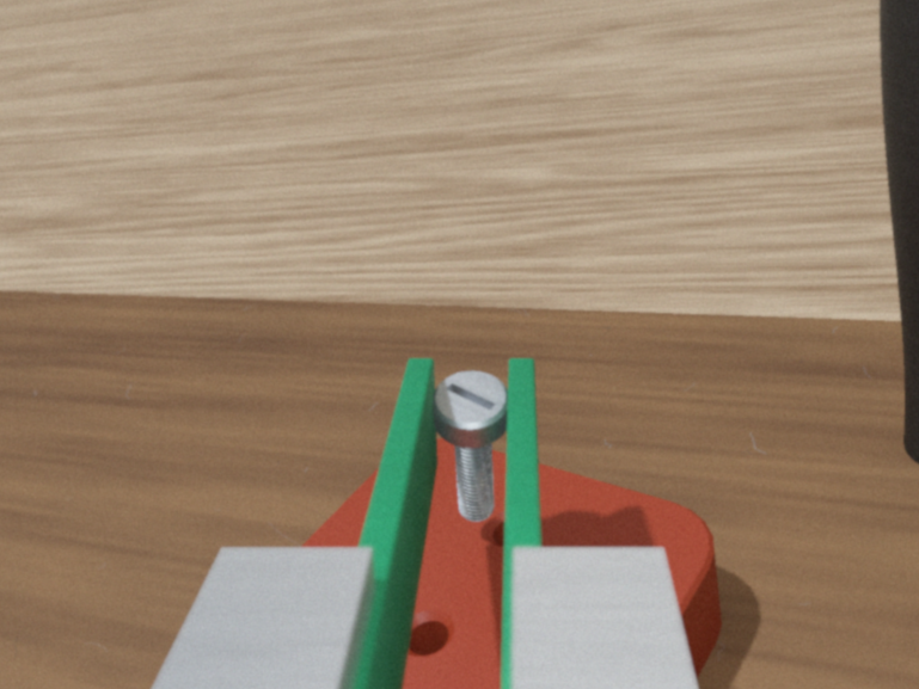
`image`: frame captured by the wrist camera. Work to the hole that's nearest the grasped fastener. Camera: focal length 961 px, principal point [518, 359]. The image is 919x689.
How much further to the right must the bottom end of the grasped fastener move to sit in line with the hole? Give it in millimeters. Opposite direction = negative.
+4.5
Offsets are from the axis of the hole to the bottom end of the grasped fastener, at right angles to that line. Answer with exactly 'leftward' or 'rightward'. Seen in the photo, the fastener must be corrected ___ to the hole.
rightward
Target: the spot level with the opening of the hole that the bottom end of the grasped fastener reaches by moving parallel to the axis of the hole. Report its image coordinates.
[483, 531]
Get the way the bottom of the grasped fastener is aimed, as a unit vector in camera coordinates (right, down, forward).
[0.00, 0.69, 0.72]
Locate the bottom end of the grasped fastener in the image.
[476, 508]
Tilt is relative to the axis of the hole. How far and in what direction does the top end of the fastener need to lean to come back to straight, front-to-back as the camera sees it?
13° away from the camera
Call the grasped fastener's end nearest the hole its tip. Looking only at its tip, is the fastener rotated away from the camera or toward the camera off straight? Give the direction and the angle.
Away from the camera, 13°
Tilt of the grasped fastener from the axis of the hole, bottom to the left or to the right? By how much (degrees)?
left, 8°
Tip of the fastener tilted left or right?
Left
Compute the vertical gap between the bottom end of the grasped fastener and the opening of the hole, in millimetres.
5.6 mm
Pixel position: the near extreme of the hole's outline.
[514, 541]
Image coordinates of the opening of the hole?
[510, 527]
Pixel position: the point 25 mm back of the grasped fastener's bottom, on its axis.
[471, 410]
